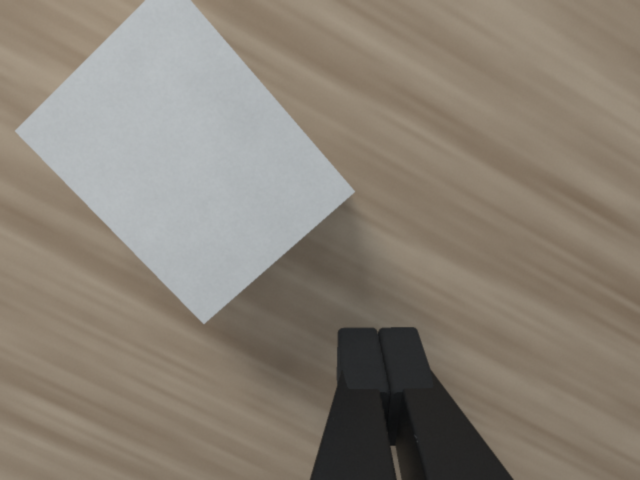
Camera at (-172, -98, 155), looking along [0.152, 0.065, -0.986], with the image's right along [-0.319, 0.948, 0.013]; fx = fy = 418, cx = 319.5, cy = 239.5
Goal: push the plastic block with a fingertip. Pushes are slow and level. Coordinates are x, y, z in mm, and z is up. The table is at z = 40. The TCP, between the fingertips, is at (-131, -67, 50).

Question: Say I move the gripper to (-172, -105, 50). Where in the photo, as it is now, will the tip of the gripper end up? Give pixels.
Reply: (288, 158)

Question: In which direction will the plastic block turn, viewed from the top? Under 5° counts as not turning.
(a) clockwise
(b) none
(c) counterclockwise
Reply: c
